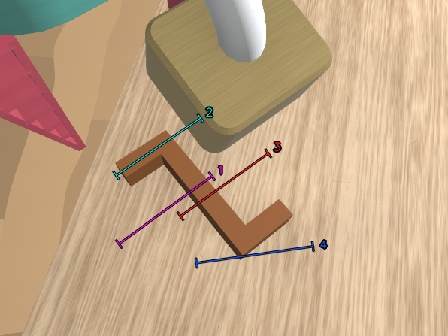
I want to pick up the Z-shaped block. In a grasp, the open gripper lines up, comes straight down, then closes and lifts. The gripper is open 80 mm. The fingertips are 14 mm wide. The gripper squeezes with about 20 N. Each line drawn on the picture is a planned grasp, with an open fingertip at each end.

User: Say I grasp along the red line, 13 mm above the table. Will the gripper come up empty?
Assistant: No
